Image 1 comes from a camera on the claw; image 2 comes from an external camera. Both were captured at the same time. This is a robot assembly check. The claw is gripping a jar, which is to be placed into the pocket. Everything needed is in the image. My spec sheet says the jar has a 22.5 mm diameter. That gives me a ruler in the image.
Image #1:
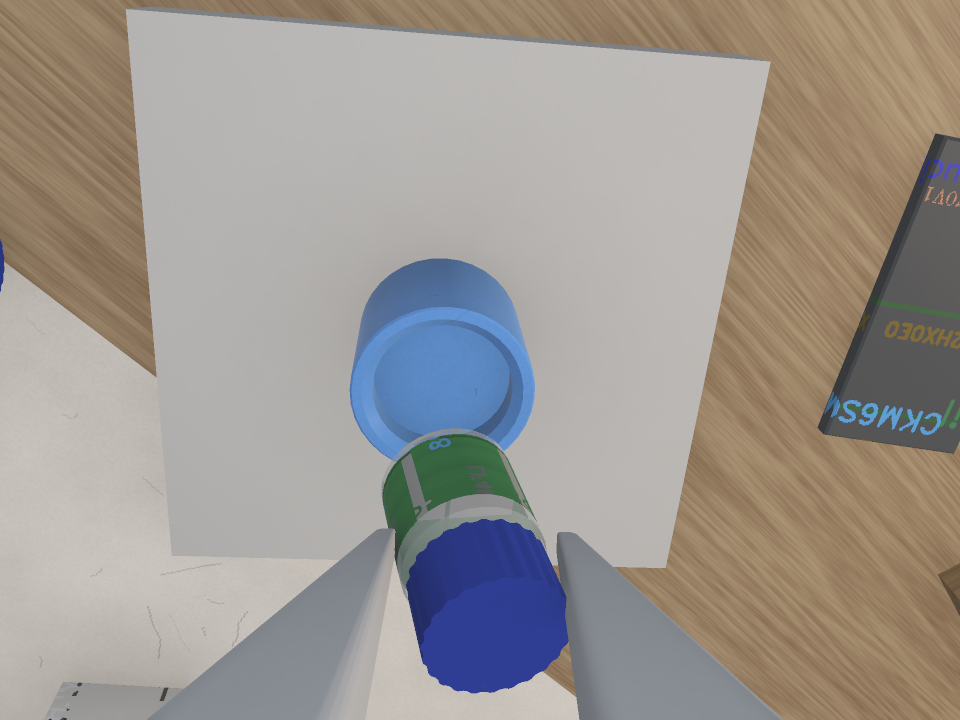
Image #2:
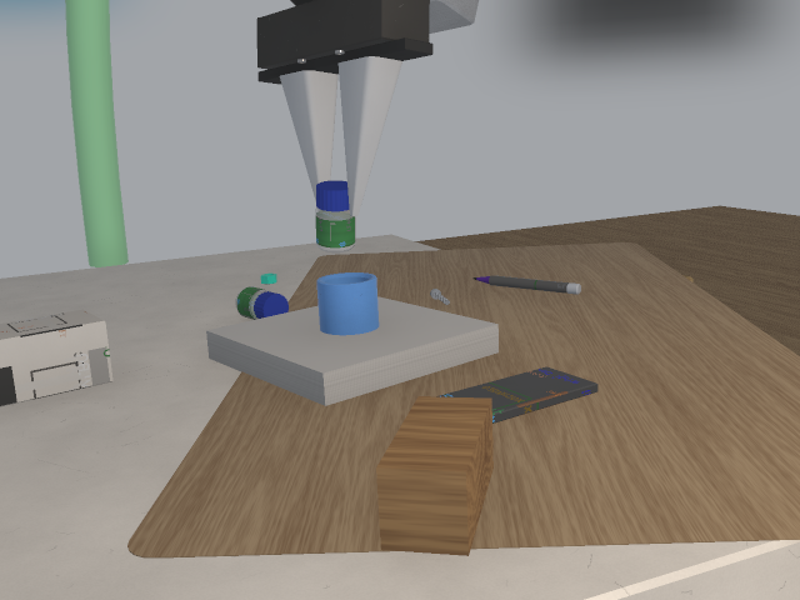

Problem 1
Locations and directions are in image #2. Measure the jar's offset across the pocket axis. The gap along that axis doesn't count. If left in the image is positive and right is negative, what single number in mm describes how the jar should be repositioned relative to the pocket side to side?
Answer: -5.0 mm
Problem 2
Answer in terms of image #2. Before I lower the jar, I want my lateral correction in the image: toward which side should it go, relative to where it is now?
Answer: The right.
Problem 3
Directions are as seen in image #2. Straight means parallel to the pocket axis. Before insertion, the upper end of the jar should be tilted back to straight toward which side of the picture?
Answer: Left
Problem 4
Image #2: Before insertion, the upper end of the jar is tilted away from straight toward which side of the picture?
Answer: Right
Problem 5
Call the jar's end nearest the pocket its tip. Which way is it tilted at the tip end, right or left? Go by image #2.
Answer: left
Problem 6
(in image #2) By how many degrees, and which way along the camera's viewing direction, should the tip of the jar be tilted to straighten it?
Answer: 10° toward the camera
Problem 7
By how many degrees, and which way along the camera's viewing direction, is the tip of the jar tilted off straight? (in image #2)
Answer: 10° away from the camera
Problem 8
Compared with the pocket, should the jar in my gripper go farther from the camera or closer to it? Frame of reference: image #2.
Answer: It should go farther from the camera.
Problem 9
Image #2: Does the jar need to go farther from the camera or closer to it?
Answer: Farther from the camera, by 3.8 mm.
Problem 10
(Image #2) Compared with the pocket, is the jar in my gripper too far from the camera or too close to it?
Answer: It's too close to the camera.
